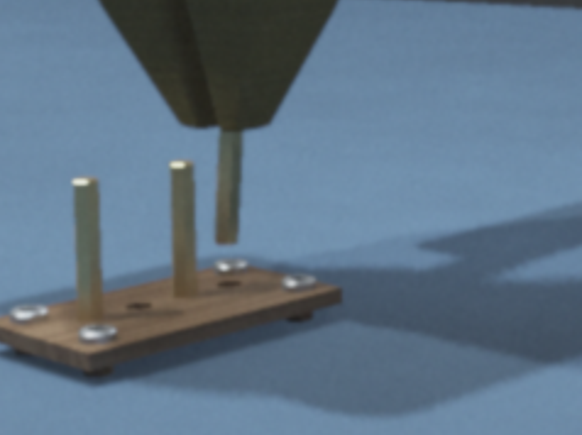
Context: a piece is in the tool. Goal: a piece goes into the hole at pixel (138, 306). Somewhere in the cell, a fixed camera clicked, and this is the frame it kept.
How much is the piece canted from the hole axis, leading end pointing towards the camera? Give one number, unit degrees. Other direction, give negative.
-5.2

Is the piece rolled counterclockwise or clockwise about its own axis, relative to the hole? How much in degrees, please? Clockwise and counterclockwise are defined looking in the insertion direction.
Hard to tell from this view: somewhere between 11.0° clockwise and 32.0° counterclockwise. I'd look again from closer, or from another side.
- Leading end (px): (225, 242)
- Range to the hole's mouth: 37.1 cm
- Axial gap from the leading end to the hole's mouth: 0.0084 m

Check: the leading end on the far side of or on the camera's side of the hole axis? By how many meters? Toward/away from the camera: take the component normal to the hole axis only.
Far side, 0.0096 m

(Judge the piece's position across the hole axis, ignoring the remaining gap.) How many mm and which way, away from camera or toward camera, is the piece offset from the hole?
9.6 mm away from the camera.

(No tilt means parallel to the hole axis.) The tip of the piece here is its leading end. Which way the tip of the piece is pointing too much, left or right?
It points too much to the left.

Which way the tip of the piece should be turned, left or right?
It should be turned to the right.
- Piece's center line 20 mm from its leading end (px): (230, 138)
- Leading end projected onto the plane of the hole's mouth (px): (226, 287)
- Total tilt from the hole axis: 6.3°
